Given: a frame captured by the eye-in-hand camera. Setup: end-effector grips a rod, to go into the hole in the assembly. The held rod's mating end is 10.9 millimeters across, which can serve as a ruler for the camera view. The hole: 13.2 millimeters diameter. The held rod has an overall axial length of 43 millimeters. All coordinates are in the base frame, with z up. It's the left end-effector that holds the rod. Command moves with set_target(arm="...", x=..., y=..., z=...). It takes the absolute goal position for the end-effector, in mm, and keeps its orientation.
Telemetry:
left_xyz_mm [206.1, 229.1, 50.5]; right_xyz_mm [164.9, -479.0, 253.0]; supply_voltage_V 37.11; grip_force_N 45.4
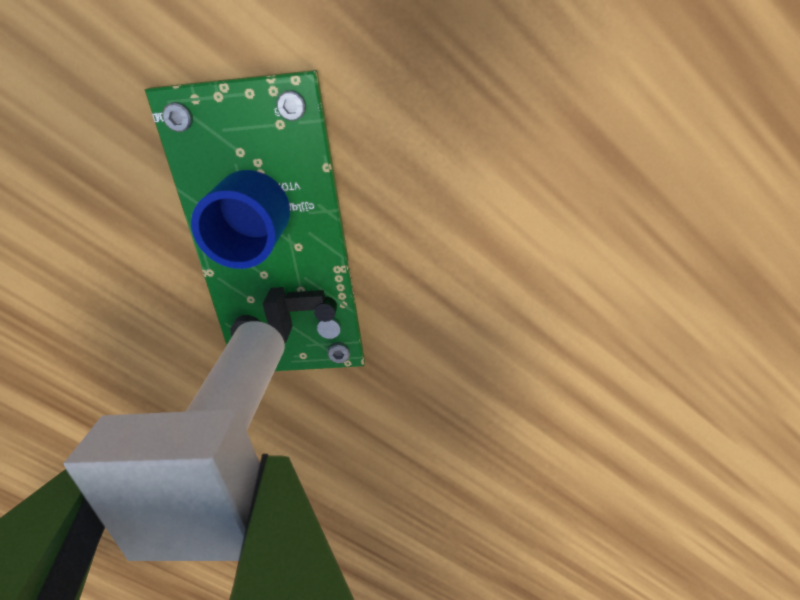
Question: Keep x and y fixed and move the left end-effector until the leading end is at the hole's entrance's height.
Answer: set_target(arm="left", x=206.1, y=229.1, z=50.1)
